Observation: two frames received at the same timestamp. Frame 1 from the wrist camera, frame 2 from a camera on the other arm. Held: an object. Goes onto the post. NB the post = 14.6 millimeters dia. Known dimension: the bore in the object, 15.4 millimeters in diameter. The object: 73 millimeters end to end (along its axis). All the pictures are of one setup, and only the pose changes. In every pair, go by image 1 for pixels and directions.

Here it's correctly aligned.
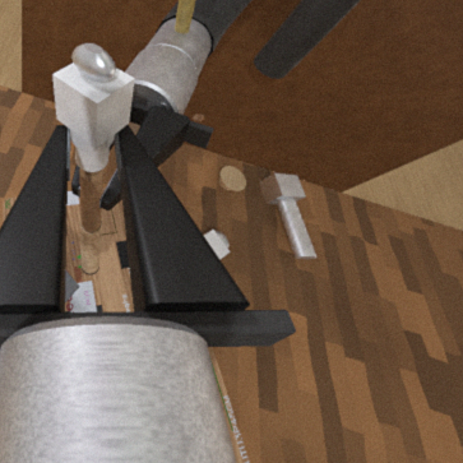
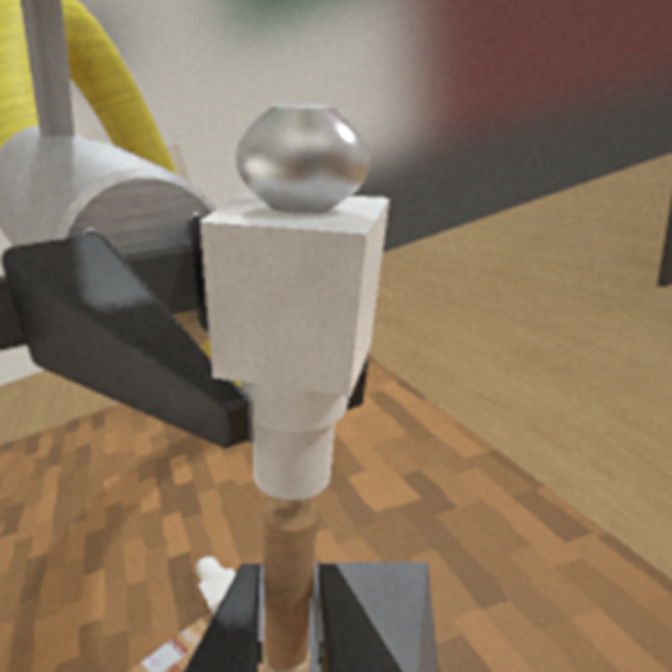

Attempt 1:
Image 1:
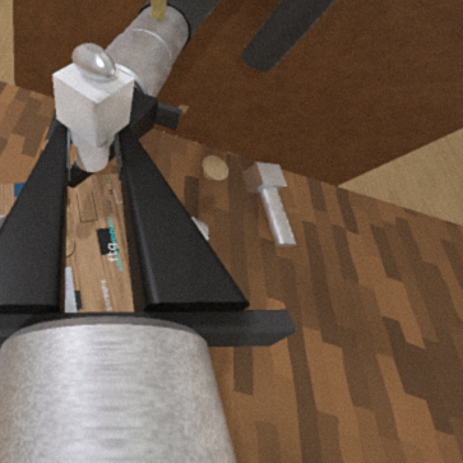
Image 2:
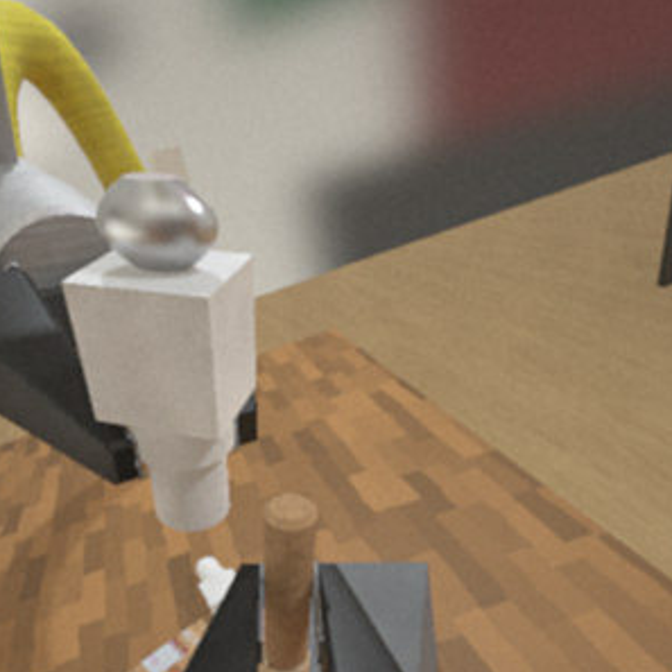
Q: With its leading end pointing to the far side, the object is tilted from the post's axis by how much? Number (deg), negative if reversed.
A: 0
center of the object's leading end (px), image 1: [91, 158]
